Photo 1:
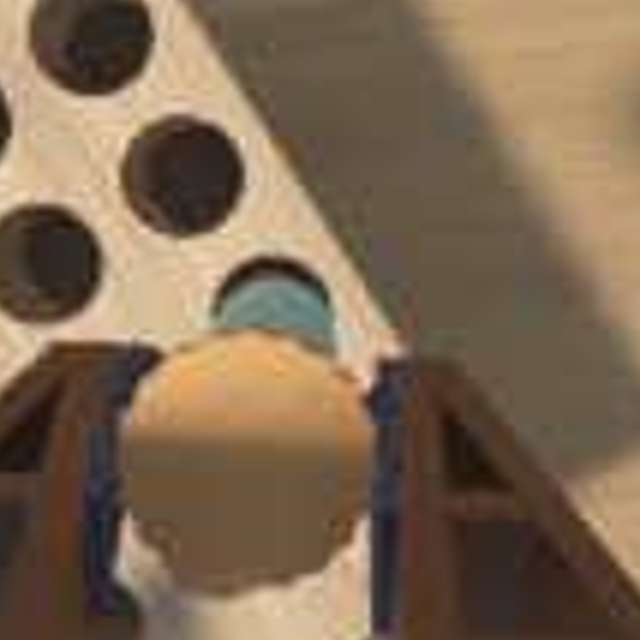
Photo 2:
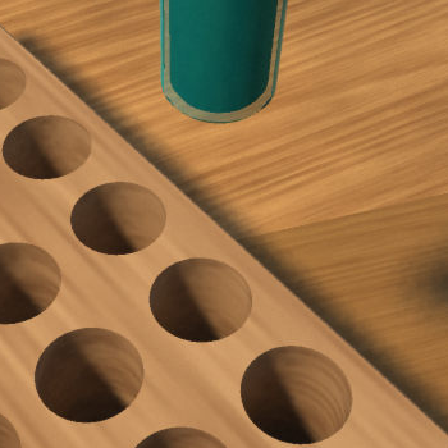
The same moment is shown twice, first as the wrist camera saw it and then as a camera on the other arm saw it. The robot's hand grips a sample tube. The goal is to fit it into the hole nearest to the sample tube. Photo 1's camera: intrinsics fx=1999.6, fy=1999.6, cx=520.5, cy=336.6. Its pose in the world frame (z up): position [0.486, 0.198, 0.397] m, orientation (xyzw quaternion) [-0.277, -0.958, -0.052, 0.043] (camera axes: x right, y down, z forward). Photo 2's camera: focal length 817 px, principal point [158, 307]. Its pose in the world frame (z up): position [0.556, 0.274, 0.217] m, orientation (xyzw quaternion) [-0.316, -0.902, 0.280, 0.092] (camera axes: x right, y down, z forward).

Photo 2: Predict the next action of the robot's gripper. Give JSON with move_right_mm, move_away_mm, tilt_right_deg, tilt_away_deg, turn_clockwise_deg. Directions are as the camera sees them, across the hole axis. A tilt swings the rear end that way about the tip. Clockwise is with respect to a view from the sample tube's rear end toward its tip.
{"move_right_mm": -0.8, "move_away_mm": -0.6, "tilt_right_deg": 0, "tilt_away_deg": 0, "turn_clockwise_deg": 0}
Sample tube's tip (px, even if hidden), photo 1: [274, 337]
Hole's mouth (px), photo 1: [272, 315]
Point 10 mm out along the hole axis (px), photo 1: [271, 320]
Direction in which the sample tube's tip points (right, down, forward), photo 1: [-0.10, -0.08, 0.99]
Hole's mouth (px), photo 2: [200, 298]
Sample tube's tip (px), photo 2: [218, 87]
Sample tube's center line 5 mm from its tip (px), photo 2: [220, 55]
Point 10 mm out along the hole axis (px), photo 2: [202, 264]
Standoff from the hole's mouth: 47 mm
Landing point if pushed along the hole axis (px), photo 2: [205, 296]
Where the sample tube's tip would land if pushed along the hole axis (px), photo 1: [278, 313]
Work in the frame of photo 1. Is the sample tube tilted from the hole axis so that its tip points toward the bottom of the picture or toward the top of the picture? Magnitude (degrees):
0°
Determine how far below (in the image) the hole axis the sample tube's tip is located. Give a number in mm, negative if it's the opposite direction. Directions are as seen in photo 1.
0
